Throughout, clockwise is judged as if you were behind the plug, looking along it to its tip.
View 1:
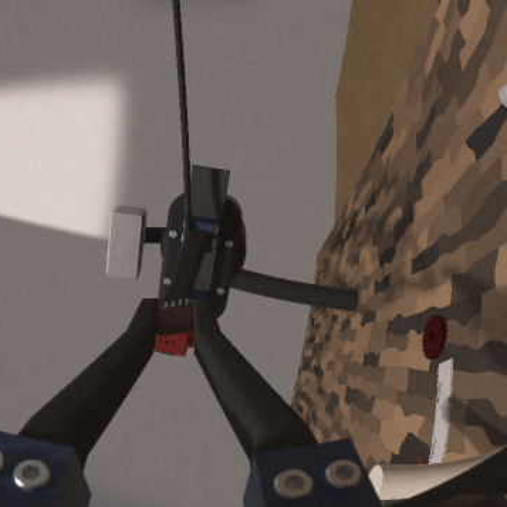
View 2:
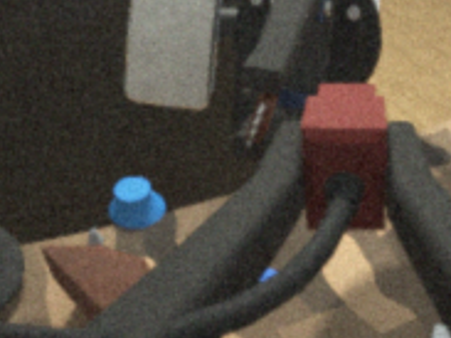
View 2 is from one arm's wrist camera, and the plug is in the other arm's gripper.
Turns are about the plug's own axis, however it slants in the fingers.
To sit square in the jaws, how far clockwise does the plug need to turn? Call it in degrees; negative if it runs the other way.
+12

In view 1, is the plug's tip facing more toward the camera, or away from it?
Away
